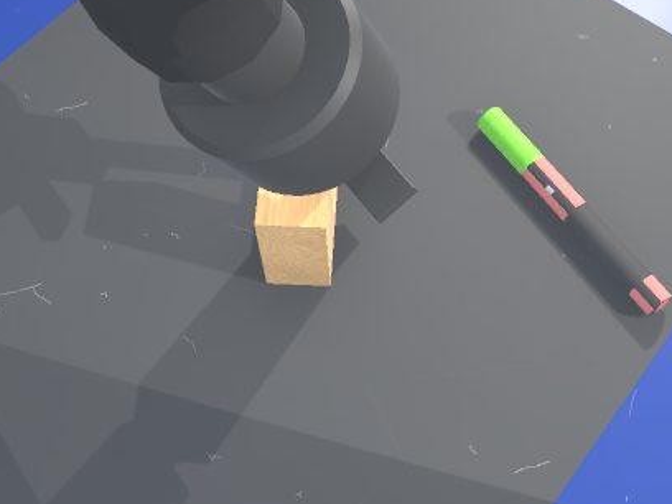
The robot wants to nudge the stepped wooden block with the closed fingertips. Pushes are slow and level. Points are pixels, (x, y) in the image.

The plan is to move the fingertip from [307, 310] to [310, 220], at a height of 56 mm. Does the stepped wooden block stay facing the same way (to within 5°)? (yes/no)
no
